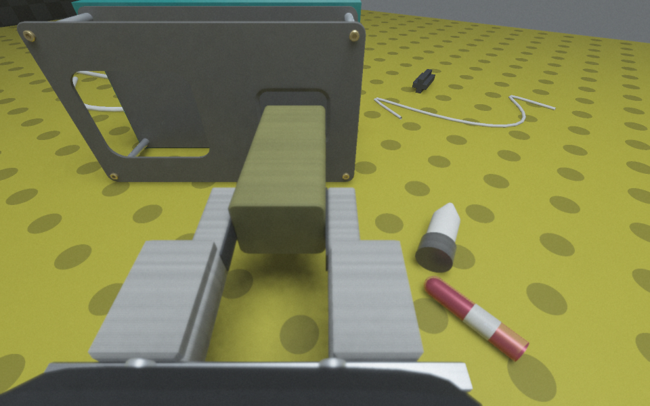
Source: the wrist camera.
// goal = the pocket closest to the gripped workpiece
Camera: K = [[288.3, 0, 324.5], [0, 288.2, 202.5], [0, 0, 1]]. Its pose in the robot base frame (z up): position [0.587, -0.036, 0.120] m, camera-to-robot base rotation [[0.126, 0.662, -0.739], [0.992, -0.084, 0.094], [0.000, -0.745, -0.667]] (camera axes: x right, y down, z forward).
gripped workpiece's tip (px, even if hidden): (296, 127)
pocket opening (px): (294, 119)
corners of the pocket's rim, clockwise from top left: (257, 92), (326, 92), (326, 143), (265, 143)
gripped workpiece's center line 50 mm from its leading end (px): (287, 184)
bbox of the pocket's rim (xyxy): [257, 92, 326, 143]
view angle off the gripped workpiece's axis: 28°
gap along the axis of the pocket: 7.9 mm
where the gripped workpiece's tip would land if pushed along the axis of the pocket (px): (297, 120)

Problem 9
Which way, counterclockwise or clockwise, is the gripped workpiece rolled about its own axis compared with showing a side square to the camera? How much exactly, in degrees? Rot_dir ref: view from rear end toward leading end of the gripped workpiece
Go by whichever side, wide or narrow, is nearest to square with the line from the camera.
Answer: counterclockwise, 12°

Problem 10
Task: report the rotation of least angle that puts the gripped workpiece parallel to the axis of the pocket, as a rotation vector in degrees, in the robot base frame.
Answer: [0, 0, 0]

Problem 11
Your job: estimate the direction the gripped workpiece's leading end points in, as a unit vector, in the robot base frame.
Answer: [-0.99, 0.13, 0.00]

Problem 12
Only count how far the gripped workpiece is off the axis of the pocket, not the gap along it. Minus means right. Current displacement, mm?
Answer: -1.9 mm

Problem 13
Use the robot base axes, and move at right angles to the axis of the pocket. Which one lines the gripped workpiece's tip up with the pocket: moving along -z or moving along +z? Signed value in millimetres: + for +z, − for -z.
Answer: 1.0

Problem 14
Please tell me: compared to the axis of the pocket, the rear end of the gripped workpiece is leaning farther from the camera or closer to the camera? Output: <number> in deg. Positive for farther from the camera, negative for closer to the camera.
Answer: 0
